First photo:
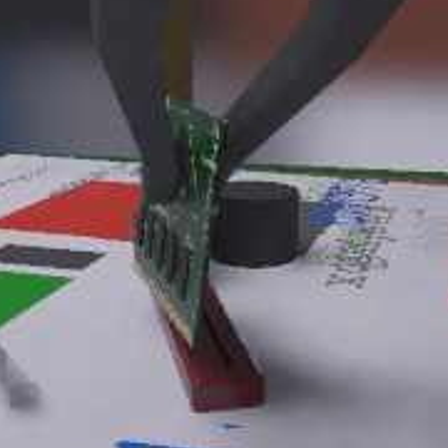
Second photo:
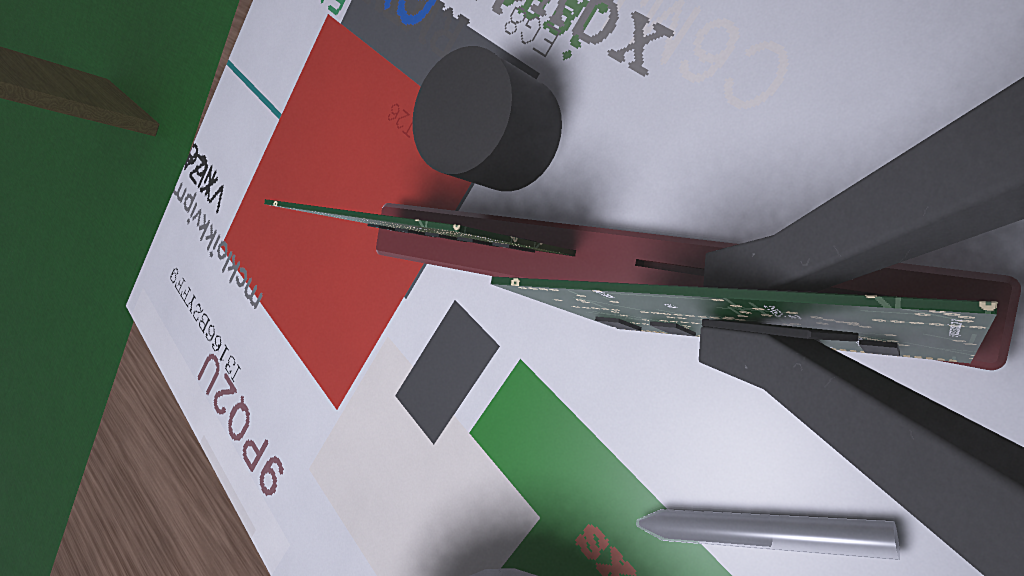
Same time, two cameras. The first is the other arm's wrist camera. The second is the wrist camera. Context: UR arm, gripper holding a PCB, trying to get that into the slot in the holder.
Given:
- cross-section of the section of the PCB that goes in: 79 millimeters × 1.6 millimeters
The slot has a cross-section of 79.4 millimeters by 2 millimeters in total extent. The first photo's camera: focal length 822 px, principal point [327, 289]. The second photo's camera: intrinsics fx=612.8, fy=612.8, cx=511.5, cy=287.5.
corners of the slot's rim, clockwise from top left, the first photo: [184, 281], [190, 281], [233, 365], [226, 366]
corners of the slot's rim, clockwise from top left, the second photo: [640, 259], [969, 306], [967, 316], [639, 266]
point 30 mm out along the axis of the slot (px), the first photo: [204, 228]

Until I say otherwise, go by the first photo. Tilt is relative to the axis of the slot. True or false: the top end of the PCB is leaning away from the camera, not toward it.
True

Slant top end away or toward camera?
toward
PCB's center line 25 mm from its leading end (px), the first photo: [170, 225]

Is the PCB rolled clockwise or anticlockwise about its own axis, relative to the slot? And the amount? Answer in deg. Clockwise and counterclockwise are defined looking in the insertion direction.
6 degrees anticlockwise
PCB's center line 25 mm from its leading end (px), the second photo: [742, 325]

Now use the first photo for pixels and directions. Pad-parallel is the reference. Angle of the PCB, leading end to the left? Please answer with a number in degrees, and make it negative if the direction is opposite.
9
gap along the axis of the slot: 6.7 mm
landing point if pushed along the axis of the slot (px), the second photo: [773, 340]

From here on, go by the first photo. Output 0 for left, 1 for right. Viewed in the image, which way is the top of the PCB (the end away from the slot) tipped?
1

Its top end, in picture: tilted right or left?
right
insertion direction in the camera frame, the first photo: [-0.04, 0.95, 0.32]

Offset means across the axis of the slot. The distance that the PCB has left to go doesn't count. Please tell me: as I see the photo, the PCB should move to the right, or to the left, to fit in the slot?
To the right

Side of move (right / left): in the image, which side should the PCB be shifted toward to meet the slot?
Right

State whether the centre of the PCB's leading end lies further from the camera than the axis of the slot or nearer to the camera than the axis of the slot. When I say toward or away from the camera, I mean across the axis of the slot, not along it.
nearer

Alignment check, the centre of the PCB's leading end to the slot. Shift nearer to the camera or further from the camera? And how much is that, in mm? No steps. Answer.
2.9 mm further
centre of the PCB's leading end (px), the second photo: [767, 340]
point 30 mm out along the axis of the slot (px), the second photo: [750, 274]
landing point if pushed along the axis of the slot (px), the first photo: [161, 322]
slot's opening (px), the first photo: [205, 318]
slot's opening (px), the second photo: [780, 283]
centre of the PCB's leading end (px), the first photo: [160, 302]
